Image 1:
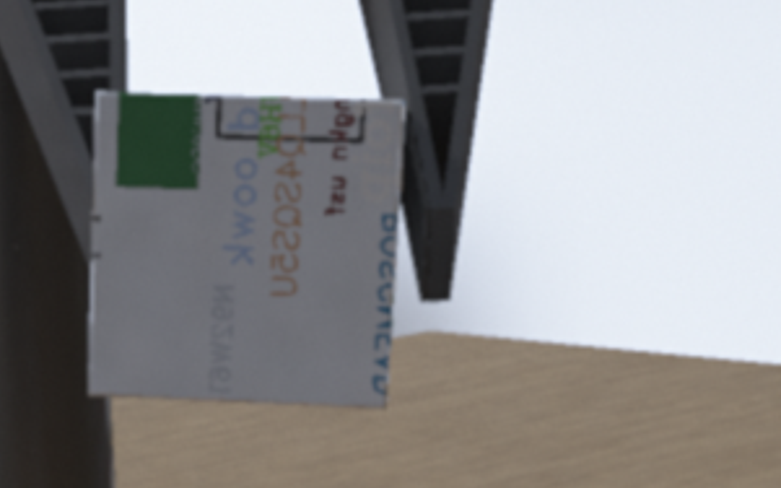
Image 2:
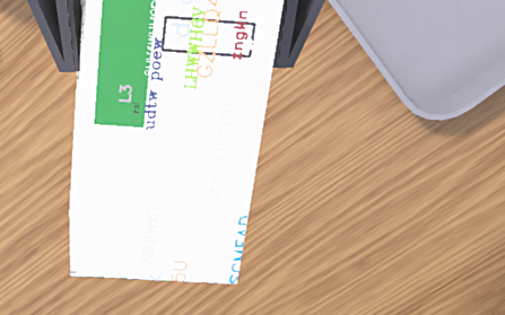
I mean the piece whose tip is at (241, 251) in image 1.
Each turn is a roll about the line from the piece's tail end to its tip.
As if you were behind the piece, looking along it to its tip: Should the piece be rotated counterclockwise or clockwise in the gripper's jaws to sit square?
clockwise

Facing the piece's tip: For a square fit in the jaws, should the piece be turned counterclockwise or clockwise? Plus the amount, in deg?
counterclockwise, 5 deg

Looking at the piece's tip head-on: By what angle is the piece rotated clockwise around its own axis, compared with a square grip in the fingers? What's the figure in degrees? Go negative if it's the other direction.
5
